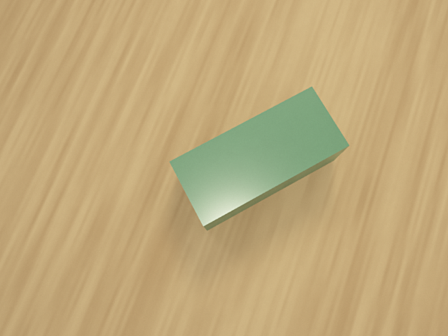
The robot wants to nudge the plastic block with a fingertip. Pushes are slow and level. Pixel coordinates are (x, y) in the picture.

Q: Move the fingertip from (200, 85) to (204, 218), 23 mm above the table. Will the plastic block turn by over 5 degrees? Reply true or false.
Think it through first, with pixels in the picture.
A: In the picture, it goes mostly down.
The center of mass is at (257, 161). Projected to the push's height, it's at (258, 157).
The push's line passes left of the center of mass.
Pushing down, left of the center of mass, turns it counterclockwise.
Answer: true
